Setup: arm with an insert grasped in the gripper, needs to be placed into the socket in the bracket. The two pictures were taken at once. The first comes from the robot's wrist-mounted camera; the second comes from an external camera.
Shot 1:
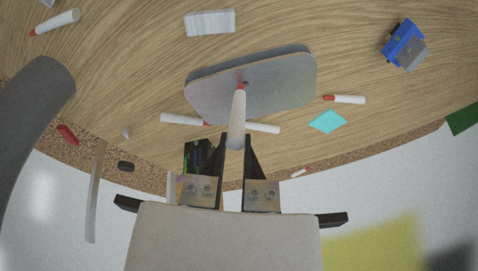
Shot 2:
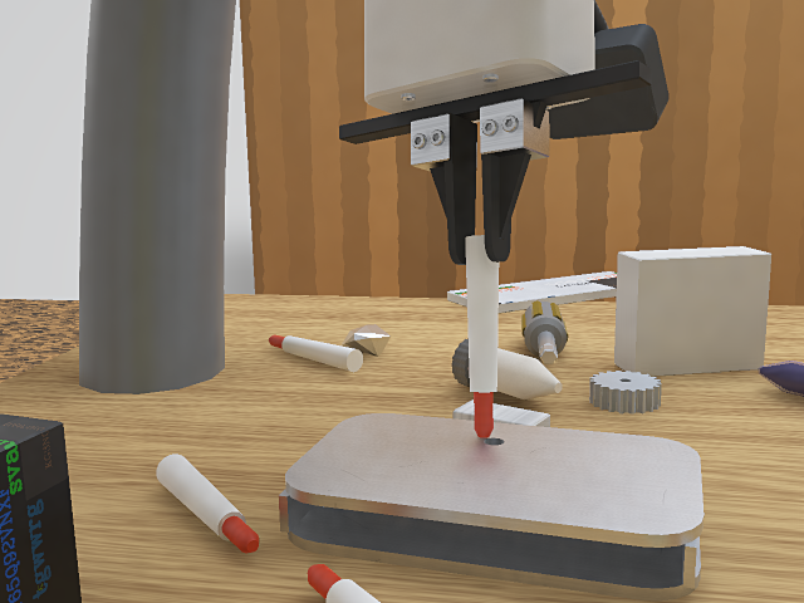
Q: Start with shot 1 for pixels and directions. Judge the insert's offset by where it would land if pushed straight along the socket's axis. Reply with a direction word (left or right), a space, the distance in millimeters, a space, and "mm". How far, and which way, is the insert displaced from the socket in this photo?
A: left 4.3 mm
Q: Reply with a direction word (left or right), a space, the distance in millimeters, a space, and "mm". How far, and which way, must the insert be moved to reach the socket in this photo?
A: right 4.3 mm
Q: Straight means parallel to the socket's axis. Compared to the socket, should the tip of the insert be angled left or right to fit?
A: Left.
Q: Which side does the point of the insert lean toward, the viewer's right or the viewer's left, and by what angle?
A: The viewer's right, 6°
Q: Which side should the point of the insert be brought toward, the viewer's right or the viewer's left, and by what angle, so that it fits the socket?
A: The viewer's left, 6°
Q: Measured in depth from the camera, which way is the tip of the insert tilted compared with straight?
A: Away from the camera
